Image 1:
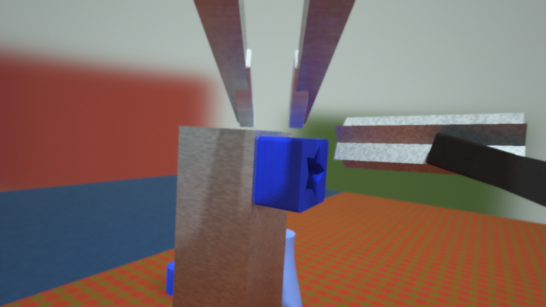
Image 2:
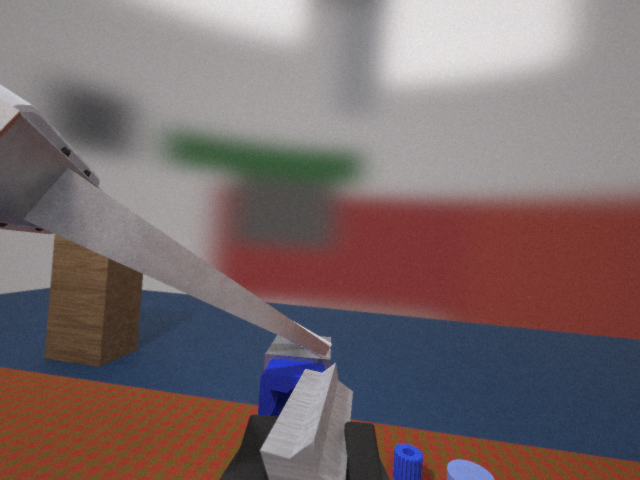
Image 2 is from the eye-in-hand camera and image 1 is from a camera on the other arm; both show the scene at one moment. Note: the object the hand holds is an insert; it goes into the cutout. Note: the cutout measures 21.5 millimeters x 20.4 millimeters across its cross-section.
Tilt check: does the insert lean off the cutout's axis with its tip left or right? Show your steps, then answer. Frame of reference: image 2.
Tip at (325,387)
50 mm back along its center line: (302,464)
If it were straight, that would be at (320,476)
The difference has a component of 19.6 px left
At about 3.99 px/mm, that's 19.6 / 3.99 = 4.9 mm
Its tail end leans asin(4.9 / 50) = 6° that way, so its tip points right
Final answer: Right
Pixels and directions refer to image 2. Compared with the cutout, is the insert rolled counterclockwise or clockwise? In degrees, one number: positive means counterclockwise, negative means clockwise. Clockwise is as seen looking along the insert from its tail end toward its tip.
0
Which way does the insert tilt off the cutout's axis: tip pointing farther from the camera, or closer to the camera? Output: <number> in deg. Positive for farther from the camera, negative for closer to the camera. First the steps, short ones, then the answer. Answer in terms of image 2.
Tip at (325,387)
50 mm back along its center line: (302,464)
If it were straight, that would be at (320,476)
The difference has a component of 7.6 px closer to the camera
At about 4.0 px/mm, that's 7.6 / 4.0 = 1.9 mm
Its tail end leans asin(1.9 / 50) = 2° that way, so its tip points farther from the camera
Final answer: 2
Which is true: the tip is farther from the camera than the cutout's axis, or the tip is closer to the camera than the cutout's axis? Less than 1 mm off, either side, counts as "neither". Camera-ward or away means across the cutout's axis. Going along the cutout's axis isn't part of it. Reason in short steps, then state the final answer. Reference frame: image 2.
Image 2: tip at (325,387), cutout at (290,407)
Image 1: tip at (343,142), cutout at (314,173)
Let g be the gap along the axis, d the offset away from image 2's camera, and s the offset to the right in image 2
s ≈ 13.1 mm
In image 2 it looks -10.4 mm out along the axis: 0.46 g + 0.88 d - 0.08 s = -10.4
In image 1 it looks 10.0 mm out along the axis: 0.94 g + 0.01 d + 0.35 s = 10.0
Solving: g = 5.9 mm, d = -13.7 mm
Final answer: Closer
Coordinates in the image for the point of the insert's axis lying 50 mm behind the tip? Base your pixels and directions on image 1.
(490,145)
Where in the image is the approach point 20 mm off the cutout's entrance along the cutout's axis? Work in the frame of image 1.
(367,179)
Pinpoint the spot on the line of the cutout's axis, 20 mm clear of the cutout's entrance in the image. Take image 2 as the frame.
(282,434)
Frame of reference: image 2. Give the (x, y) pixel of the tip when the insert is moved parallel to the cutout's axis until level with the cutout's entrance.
(326,381)
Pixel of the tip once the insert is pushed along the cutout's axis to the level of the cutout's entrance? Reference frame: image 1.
(329,141)
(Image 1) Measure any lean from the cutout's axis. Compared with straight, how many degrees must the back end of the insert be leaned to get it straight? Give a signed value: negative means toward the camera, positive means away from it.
+6°
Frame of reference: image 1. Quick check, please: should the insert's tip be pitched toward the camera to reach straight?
Yes
